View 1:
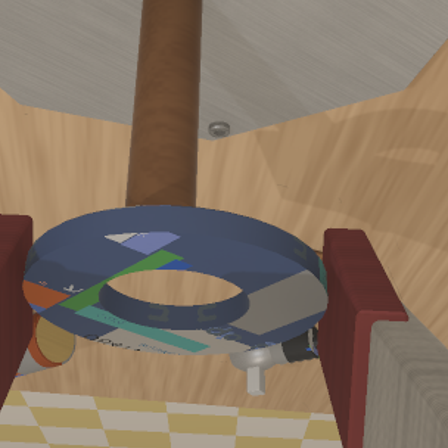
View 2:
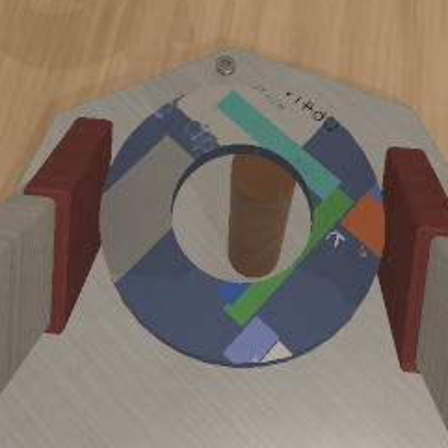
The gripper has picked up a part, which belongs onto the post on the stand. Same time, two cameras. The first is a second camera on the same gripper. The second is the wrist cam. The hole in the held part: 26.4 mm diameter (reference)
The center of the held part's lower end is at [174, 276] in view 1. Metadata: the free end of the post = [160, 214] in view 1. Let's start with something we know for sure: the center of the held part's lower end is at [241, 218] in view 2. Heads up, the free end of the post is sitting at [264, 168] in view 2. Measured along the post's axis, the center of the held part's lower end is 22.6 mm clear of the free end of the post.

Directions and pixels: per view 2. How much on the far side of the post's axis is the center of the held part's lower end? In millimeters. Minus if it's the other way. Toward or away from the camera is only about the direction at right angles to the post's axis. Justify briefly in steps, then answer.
View 2: leading end at [241, 218], post at [264, 168]
View 1: leading end at [174, 276], post at [160, 214]
Let g be the gap along the axis, d the offset away from view 2's camera, and s the offset to the right in view 2
s ≈ -3.6 mm
In view 2 it looks -9.9 mm out along the axis: 0.38 g + 0.92 d + 0.02 s = -9.9
In view 1 it looks 10.6 mm out along the axis: 0.88 g + 0.47 d + 0.01 s = 10.6
Solving: g = 22.8 mm, d = -20.1 mm
Answer: -20.1

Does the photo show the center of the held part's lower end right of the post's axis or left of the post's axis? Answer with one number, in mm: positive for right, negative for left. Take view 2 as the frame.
-3.6

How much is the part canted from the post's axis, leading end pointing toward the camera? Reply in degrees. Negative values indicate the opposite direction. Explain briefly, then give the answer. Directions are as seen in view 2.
If it were straight, the part would be seen about 19° from end-on
It's seen about 19° from end-on
Its back end leans 19 - 19 = 0°
Answer: 0
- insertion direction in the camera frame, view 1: [0.06, -0.80, 0.59]
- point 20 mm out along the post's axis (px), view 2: [269, 131]
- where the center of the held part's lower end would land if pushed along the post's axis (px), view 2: [238, 254]
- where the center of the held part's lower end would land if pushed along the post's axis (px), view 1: [179, 166]

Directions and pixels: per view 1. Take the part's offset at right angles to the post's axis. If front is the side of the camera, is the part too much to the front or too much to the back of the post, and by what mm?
Too much to the front, 19.8 mm.
